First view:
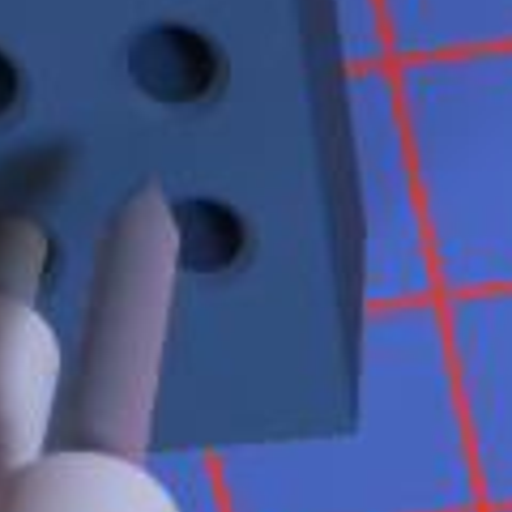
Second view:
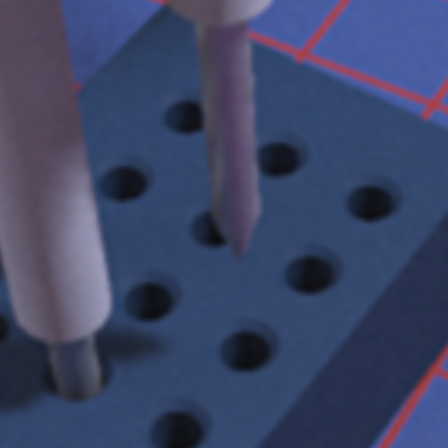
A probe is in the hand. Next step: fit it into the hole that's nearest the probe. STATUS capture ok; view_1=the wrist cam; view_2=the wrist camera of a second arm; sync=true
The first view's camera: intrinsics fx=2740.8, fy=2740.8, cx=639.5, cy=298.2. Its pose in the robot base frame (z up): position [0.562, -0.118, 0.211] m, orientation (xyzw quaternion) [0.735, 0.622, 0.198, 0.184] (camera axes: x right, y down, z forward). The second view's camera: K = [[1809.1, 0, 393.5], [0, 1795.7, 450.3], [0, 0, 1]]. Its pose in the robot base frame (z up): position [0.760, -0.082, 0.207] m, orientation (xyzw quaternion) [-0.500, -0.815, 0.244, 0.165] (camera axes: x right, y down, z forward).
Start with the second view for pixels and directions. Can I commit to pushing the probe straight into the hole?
Yes. It's lined up and straight, so slide it straight in.
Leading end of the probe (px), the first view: [149, 180]
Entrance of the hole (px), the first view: [170, 71]
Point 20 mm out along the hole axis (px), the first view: [145, 207]
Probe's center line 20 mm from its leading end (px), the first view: [119, 338]
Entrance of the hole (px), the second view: [244, 345]
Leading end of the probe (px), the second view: [238, 257]
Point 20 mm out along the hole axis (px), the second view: [236, 237]
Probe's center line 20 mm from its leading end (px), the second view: [230, 133]
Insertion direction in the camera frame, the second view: [-0.02, 0.56, 0.83]
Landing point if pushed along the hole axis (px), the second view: [245, 345]
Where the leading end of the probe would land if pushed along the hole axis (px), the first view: [170, 70]
